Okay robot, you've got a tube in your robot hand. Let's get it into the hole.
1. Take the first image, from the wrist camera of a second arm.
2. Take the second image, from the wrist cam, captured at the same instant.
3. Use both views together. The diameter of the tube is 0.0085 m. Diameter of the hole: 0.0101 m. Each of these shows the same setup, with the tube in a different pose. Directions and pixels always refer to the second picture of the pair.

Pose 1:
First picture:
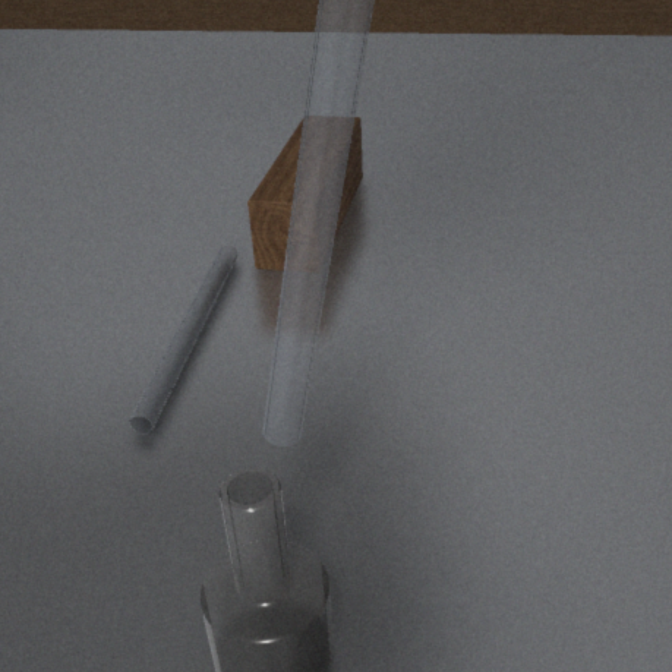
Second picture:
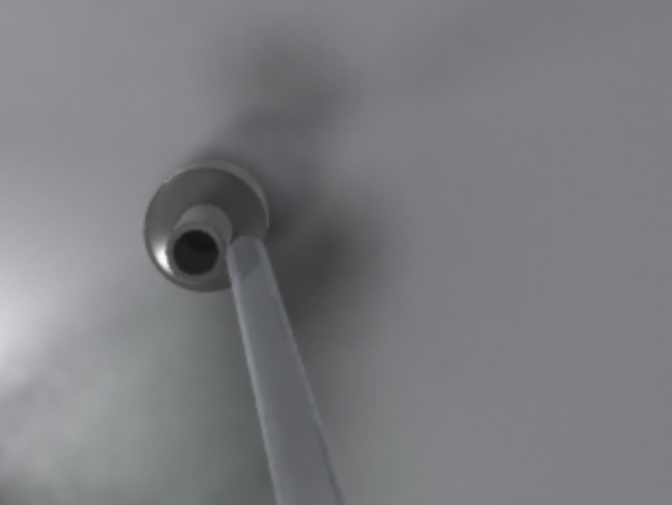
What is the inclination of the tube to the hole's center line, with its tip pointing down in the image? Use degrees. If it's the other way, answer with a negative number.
-9

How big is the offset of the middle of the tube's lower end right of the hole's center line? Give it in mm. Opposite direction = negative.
11.4

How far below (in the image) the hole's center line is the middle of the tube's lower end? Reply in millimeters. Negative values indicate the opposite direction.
-0.7
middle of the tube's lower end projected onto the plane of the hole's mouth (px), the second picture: [247, 249]

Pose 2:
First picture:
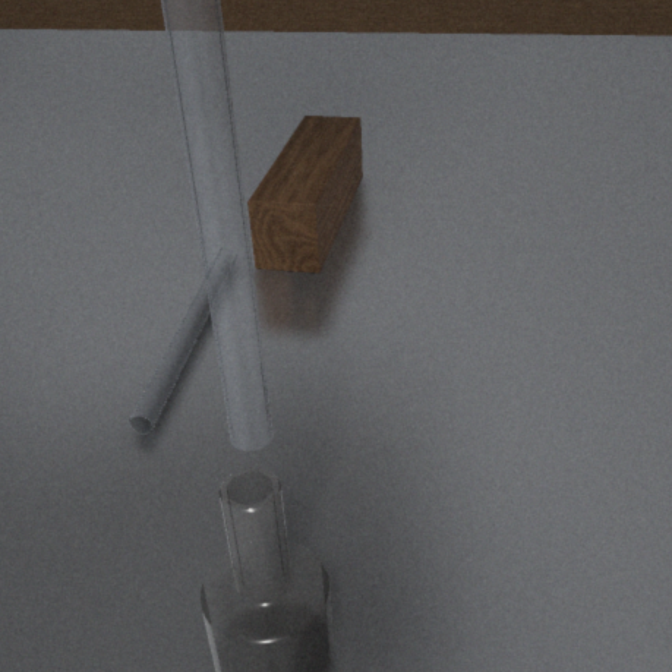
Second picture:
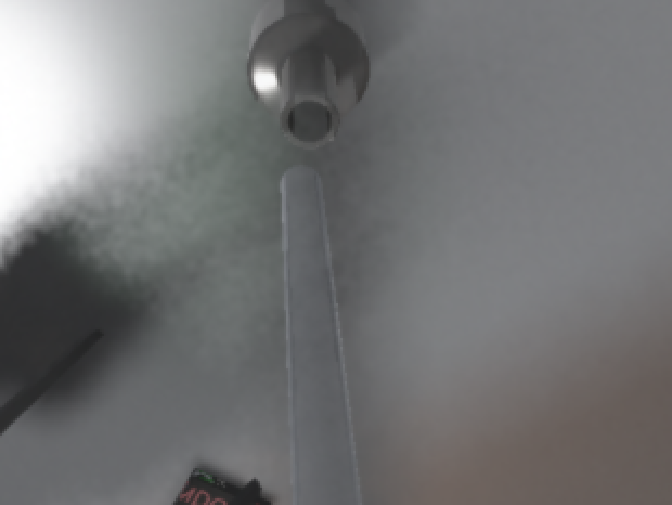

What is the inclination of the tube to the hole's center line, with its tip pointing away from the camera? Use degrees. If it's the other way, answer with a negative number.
2

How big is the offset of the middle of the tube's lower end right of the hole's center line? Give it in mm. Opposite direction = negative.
-2.2

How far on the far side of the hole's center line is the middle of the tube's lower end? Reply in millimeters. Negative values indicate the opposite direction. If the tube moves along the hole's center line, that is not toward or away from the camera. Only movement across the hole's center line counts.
6.0
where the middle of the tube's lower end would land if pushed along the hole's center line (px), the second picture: [300, 146]

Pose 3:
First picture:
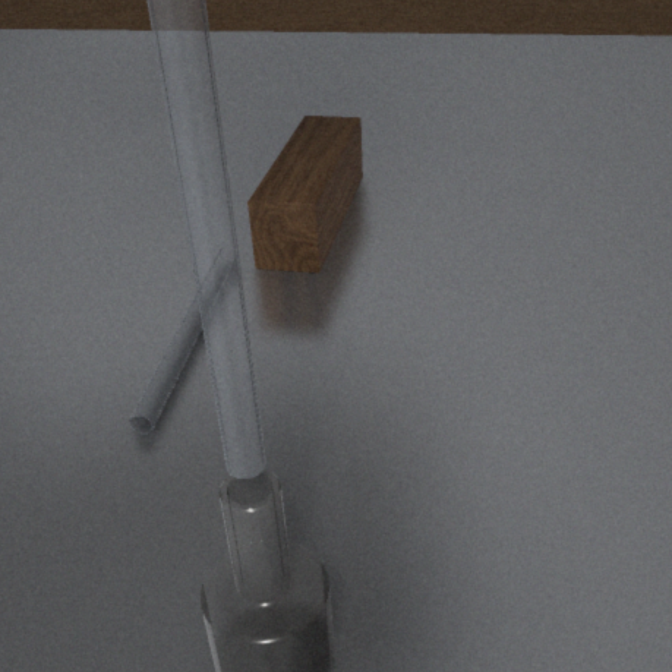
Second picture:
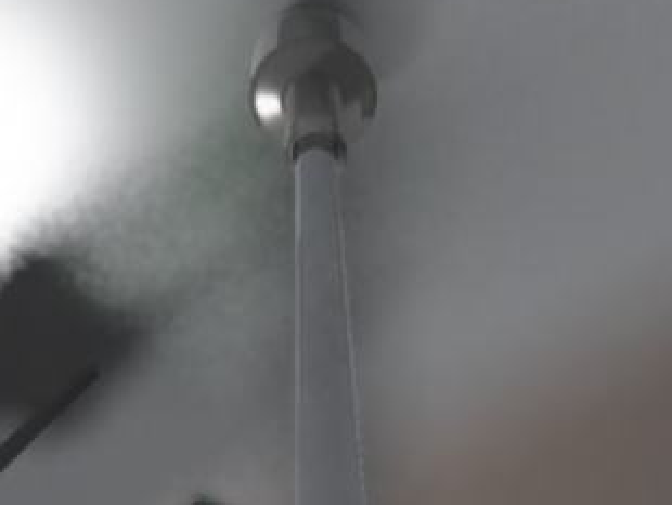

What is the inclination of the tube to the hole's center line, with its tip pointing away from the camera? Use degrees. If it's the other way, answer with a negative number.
0

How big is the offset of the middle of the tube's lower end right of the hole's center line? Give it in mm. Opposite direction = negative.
0.0

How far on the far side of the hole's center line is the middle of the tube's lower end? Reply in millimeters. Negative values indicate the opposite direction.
0.0
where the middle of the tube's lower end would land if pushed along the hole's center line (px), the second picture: [315, 153]

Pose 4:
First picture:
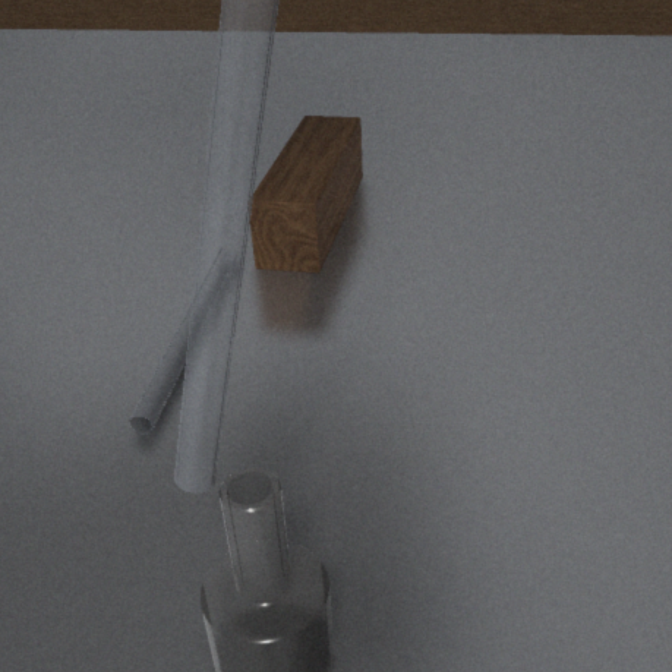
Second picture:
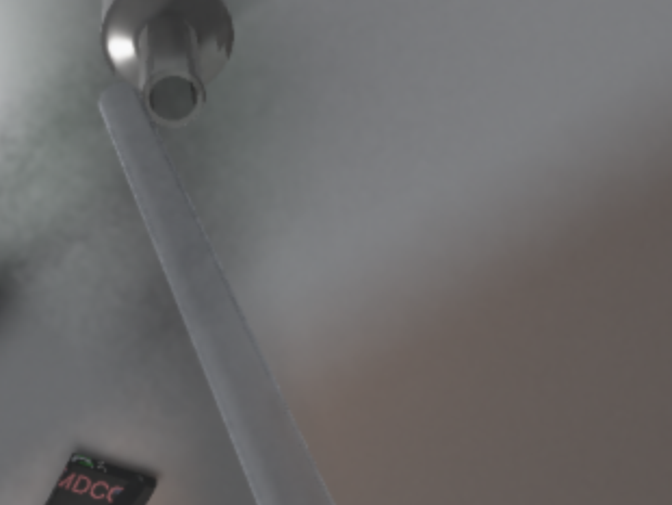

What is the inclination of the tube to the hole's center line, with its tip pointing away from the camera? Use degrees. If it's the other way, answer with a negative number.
-6

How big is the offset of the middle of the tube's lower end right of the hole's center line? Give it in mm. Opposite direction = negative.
-10.8

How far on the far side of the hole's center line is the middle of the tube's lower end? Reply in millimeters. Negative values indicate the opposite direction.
-3.7
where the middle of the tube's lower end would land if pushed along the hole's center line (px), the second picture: [120, 84]

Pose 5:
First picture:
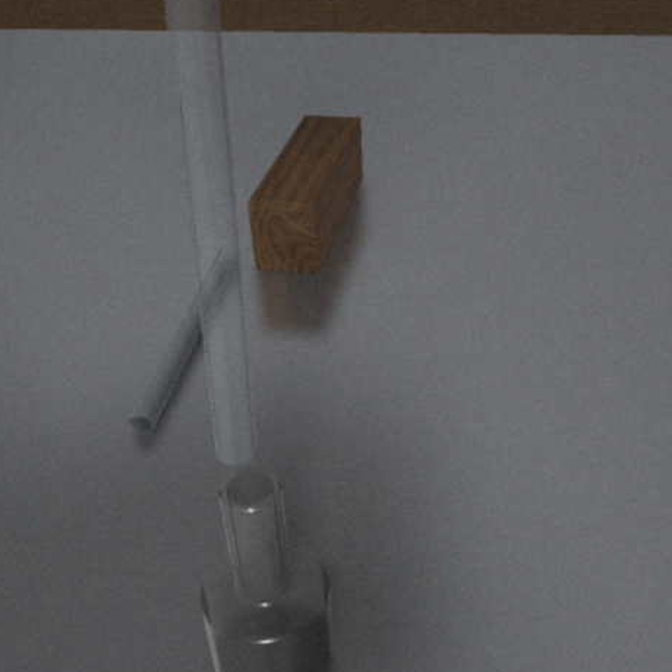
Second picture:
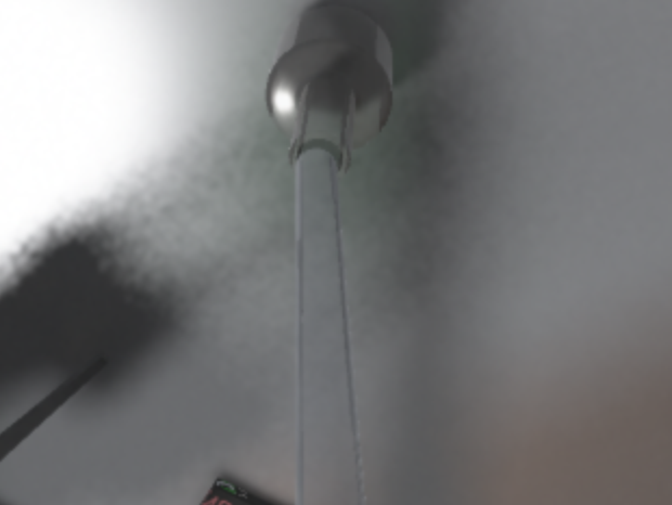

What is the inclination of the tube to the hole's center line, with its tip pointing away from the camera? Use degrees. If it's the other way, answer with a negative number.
3

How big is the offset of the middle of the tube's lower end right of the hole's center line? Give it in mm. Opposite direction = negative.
-0.5

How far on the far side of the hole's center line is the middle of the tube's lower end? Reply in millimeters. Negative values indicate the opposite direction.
-2.6
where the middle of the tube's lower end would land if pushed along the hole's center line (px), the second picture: [319, 148]
